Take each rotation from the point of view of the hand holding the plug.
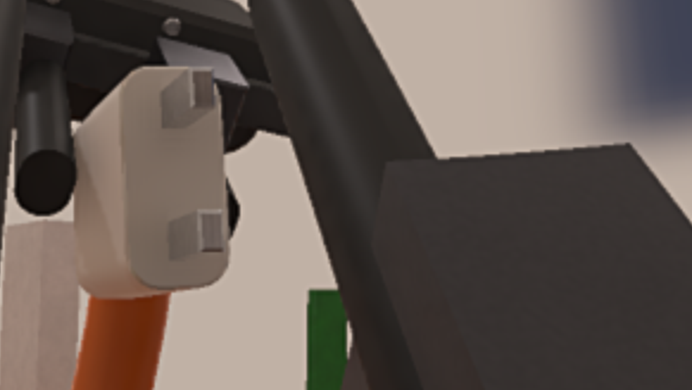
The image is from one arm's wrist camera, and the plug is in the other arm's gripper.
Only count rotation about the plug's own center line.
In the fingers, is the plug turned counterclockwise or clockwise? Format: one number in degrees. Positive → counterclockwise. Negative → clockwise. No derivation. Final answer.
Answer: -13.8
